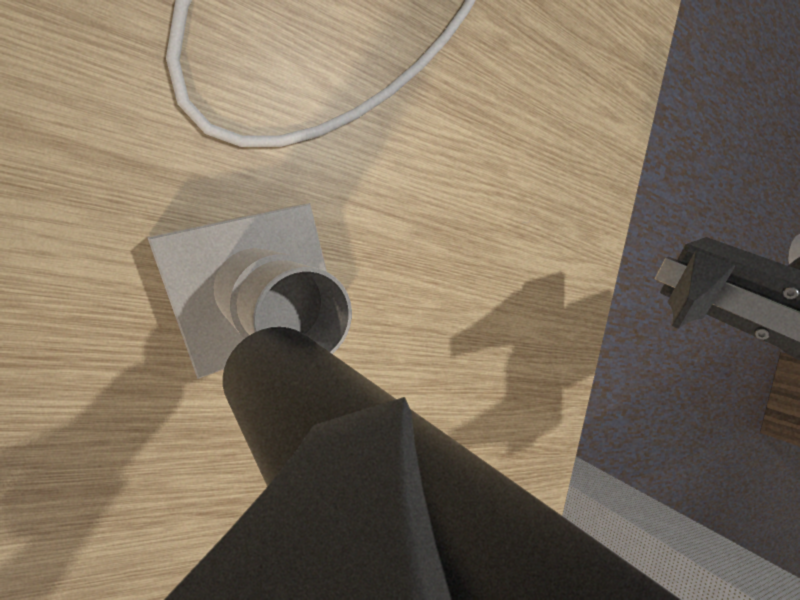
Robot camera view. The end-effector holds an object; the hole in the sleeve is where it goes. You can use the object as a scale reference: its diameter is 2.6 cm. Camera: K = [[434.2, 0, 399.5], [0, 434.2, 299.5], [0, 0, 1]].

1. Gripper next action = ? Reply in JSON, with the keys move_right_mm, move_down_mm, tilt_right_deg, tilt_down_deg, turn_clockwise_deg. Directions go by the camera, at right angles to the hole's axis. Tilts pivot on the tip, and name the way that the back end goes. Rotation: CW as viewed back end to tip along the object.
{"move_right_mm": 11.7, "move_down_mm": -12.4, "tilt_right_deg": 0, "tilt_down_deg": 0, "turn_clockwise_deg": 0}
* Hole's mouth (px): (305, 317)
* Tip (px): (275, 375)
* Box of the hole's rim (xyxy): [258, 271, 348, 362]
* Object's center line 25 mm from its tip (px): (305, 410)
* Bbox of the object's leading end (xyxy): [222, 326, 321, 422]
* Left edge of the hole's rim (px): (258, 323)
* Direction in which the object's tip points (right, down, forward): [-0.50, -0.15, 0.85]
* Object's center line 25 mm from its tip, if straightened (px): (305, 410)
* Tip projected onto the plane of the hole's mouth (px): (267, 365)
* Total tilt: 0°
